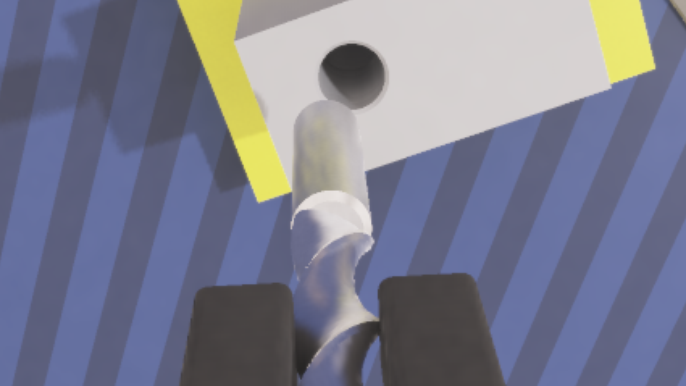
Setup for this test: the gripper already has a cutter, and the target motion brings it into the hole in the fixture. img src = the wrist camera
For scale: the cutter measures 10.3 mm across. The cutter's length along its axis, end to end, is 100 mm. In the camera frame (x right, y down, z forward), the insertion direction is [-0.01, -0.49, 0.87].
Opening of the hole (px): x=351, y=78
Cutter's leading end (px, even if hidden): x=326, y=130
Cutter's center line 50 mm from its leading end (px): x=332, y=245
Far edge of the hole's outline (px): x=352, y=111
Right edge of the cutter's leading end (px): x=352, y=129
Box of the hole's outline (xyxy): [318, 44, 385, 111]
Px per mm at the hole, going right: 6.0
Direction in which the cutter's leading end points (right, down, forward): [-0.02, -0.46, 0.89]
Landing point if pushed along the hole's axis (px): x=325, y=92
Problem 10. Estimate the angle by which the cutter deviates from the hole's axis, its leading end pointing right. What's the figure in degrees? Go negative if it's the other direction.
-1
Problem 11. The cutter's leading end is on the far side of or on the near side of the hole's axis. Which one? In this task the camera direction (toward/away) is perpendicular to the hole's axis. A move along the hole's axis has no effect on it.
Far side
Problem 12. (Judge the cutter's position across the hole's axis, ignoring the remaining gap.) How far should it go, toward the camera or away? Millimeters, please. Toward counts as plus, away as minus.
+2.2 mm
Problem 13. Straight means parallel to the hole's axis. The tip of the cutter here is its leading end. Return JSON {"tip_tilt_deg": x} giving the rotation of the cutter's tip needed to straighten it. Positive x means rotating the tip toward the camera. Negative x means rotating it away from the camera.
{"tip_tilt_deg": 2}
